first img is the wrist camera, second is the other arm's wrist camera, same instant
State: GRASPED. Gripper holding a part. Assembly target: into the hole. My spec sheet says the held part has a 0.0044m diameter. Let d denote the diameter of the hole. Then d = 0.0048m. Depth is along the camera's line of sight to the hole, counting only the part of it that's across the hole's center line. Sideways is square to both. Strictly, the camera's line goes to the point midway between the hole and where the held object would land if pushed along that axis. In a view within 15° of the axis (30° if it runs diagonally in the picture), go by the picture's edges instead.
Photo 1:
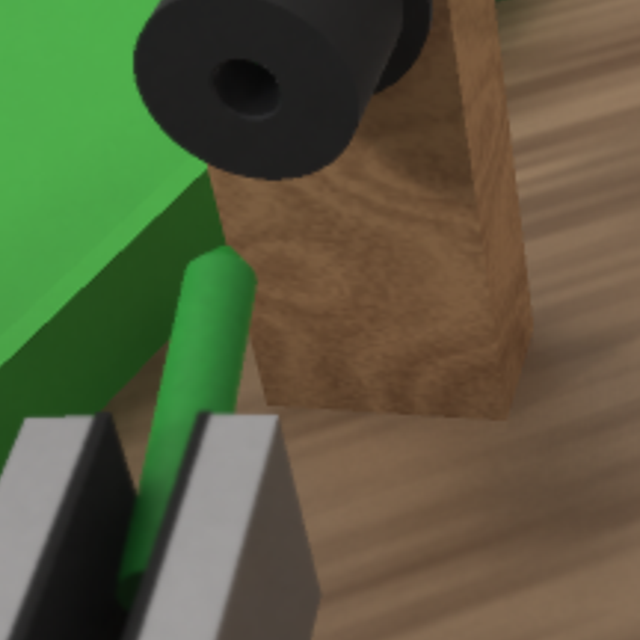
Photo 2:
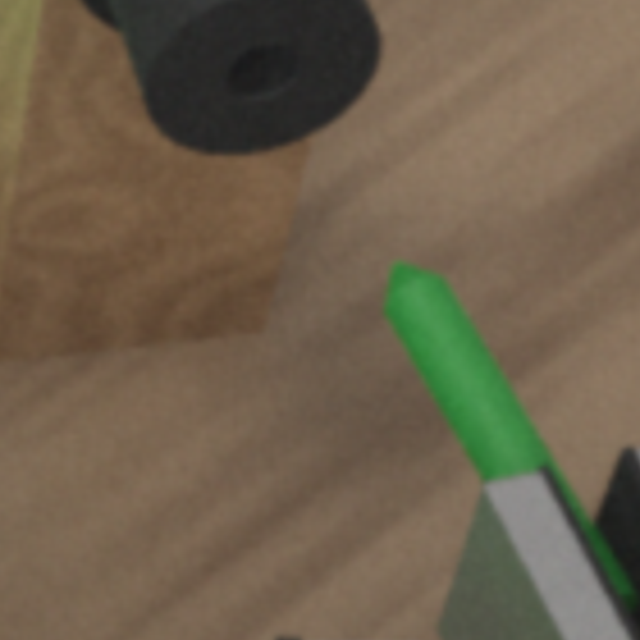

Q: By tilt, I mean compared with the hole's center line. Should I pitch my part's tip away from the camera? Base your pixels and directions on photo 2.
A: Yes.
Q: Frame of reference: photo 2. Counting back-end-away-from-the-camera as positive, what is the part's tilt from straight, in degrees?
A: 6 degrees
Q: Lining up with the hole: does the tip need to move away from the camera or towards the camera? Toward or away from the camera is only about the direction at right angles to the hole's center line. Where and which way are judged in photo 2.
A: Towards
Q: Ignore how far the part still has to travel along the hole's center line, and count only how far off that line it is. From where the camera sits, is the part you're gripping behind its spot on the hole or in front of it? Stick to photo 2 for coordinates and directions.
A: Behind
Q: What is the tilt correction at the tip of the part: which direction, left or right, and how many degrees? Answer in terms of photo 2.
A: Right, 9°
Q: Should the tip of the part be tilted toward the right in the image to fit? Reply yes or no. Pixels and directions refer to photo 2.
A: yes
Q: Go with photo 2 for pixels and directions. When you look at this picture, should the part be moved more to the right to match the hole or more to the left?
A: left
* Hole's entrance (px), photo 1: (246, 89)
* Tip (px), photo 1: (226, 250)
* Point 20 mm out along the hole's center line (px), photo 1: (145, 273)
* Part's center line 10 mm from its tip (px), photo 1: (204, 363)
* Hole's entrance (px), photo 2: (263, 72)
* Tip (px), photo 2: (397, 266)
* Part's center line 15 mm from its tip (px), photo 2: (508, 453)
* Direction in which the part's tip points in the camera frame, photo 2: [-0.37, -0.77, 0.52]
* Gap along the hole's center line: 17.0 mm
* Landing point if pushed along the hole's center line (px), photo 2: (322, 70)
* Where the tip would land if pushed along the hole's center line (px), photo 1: (303, 96)
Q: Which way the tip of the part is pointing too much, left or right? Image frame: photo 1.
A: It points too much to the left.
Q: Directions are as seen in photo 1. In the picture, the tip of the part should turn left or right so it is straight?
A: right
